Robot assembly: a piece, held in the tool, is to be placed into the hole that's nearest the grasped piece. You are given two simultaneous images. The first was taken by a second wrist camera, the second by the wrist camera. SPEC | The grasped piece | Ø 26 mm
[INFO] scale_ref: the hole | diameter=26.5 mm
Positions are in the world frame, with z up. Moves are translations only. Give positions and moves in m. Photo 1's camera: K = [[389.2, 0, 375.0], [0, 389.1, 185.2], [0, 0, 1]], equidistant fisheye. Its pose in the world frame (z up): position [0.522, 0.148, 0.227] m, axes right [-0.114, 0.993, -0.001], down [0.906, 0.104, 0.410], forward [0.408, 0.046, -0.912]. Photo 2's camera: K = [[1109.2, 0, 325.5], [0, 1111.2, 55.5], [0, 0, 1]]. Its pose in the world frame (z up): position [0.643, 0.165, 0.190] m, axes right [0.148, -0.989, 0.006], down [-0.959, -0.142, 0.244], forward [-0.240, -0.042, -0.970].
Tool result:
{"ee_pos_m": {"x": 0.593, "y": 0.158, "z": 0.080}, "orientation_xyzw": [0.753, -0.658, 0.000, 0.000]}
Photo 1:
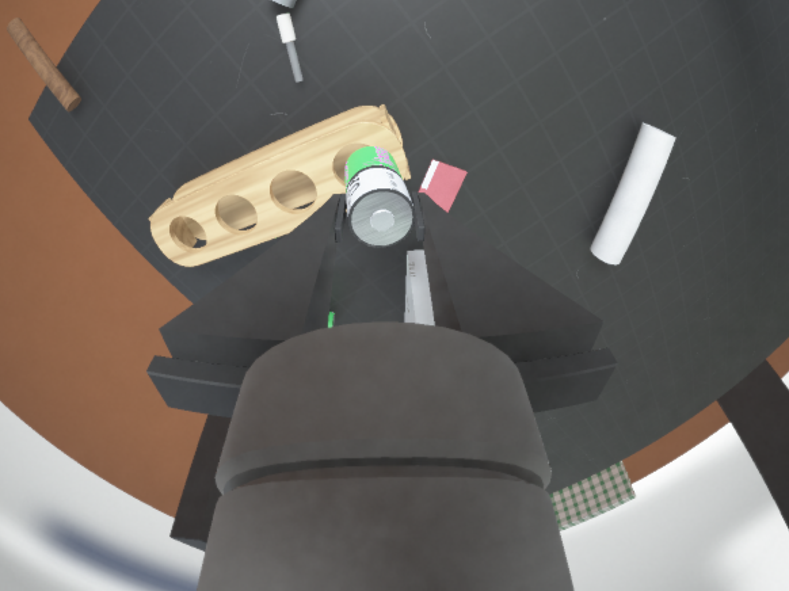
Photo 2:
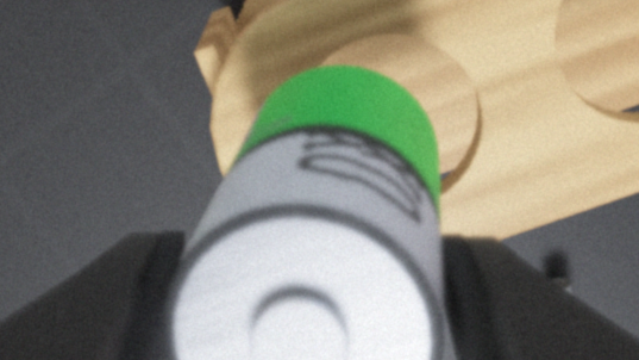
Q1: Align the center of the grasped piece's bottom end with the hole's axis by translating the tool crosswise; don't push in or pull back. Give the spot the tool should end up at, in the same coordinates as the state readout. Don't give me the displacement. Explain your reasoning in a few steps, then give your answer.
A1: Now at {"x": 0.593, "y": 0.158, "z": 0.080}
Move by {"x": 0.003, "y": -0.007, "z": 0.000}
x: 0.593 + 0.003 = 0.596
y: 0.158 - 0.007 = 0.151
z: 0.080 + 0.000 = 0.080
Answer: {"x": 0.596, "y": 0.151, "z": 0.080}

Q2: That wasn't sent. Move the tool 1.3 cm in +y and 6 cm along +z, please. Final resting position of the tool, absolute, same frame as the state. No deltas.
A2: {"x": 0.593, "y": 0.171, "z": 0.140}
